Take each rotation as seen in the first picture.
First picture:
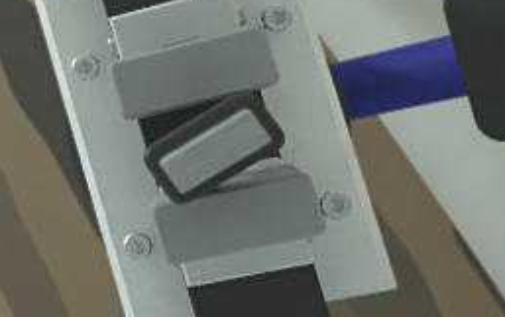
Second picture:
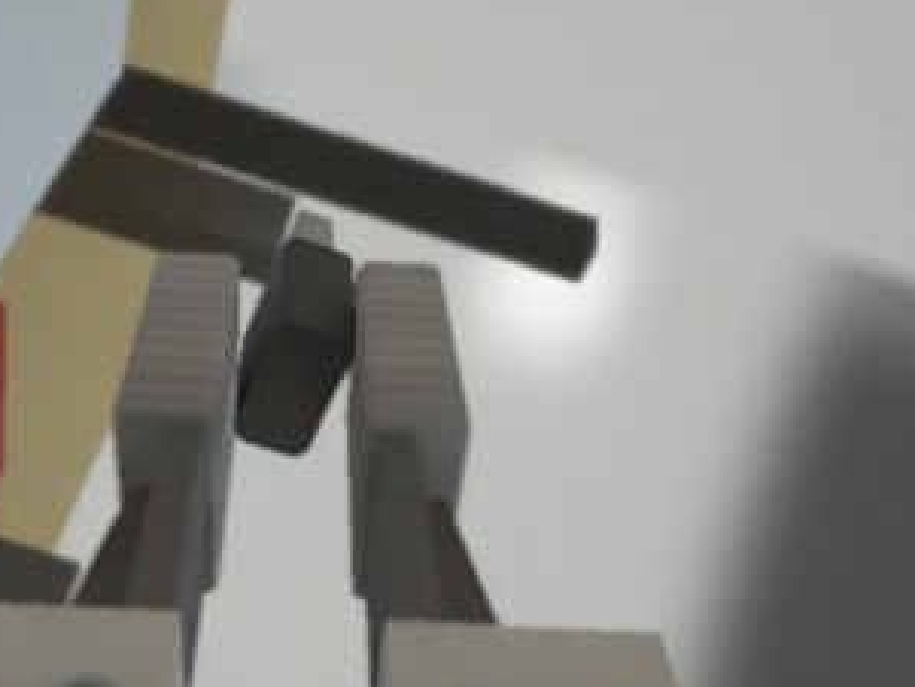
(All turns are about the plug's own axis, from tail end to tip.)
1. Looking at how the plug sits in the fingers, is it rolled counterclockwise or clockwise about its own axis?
Counterclockwise
